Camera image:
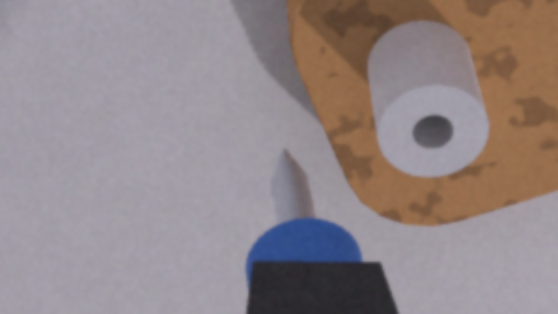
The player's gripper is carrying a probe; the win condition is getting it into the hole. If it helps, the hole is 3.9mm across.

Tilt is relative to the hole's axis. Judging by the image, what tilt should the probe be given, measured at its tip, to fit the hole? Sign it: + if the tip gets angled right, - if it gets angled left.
4°
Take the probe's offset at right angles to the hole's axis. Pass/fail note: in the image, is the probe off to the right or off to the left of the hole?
Off to the left
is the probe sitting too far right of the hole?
no
